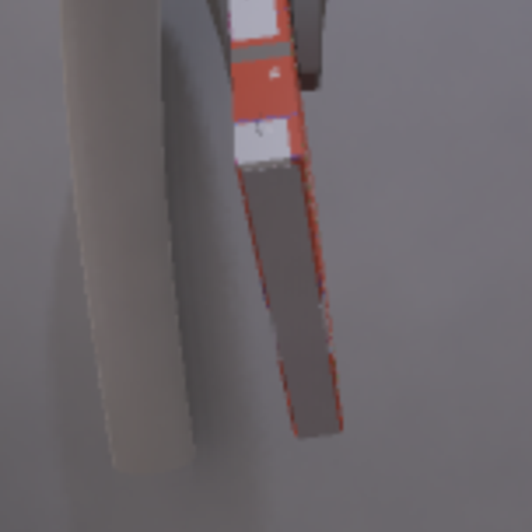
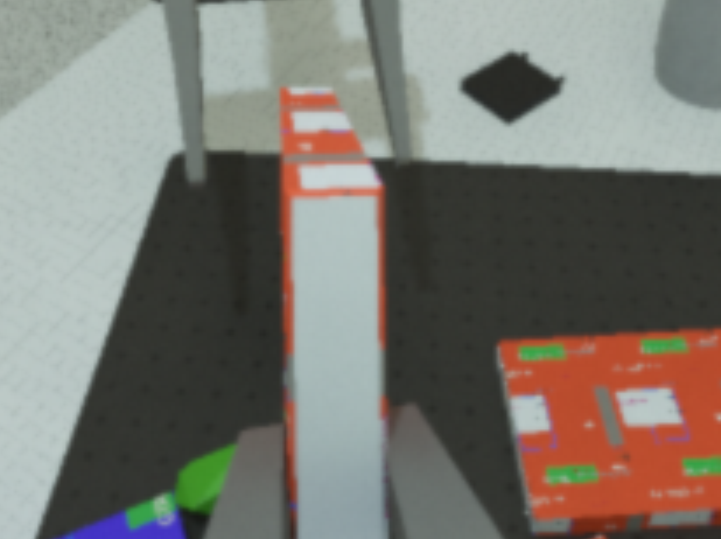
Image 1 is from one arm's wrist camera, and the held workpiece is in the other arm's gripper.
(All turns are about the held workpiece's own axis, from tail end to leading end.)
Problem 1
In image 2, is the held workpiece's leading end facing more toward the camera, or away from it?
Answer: away

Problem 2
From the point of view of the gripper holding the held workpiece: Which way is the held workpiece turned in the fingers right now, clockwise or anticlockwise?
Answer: clockwise

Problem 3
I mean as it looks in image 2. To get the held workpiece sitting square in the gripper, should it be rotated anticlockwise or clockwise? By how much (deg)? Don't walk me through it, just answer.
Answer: anticlockwise, 6°

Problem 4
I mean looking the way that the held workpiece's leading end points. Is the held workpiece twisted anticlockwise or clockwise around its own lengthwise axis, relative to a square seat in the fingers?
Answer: clockwise
